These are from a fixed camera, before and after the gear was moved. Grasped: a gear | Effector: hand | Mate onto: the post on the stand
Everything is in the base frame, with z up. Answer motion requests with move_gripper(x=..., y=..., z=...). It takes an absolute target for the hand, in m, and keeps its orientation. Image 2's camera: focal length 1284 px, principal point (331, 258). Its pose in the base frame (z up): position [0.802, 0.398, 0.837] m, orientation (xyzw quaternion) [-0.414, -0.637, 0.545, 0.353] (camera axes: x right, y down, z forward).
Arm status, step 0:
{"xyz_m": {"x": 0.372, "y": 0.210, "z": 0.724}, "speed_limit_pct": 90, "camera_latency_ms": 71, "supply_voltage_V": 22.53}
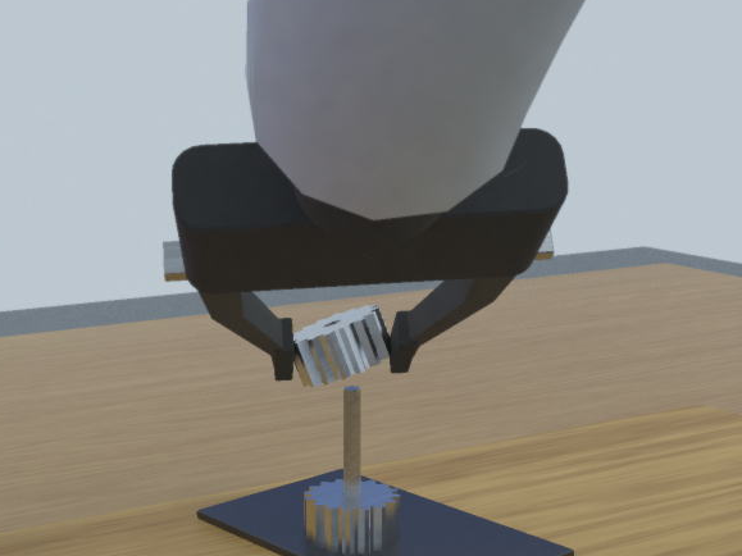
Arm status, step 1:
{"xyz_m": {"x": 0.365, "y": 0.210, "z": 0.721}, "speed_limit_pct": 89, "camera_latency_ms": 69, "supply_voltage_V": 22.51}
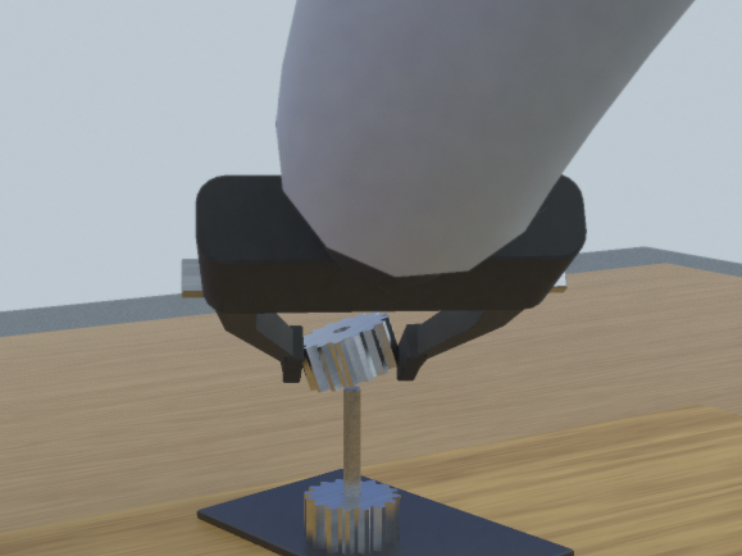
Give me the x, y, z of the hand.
{"x": 0.365, "y": 0.210, "z": 0.721}
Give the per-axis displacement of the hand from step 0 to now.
{"x": -0.007, "y": 0.000, "z": -0.003}
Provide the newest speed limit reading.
89%
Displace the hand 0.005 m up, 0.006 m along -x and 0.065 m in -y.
move_gripper(x=0.359, y=0.145, z=0.726)
